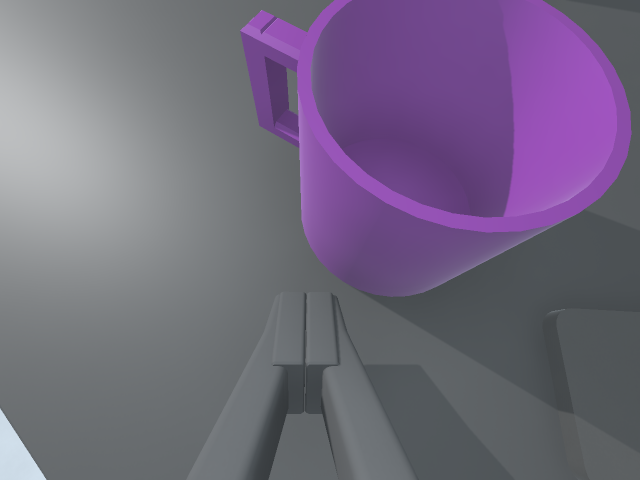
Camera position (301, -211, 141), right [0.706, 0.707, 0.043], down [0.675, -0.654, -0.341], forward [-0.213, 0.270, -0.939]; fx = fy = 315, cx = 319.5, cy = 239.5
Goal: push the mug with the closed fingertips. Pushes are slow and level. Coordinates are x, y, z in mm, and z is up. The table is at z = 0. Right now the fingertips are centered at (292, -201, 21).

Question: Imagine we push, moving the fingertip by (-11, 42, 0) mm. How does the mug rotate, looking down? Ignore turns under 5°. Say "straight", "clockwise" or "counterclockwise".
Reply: straight

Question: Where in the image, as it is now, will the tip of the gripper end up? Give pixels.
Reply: (360, 225)

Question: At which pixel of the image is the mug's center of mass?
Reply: (395, 167)

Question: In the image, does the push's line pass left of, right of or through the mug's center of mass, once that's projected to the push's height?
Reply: Through it

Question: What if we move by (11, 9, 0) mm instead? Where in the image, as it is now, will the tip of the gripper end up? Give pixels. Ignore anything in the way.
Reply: (345, 320)

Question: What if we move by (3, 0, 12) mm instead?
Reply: (312, 317)
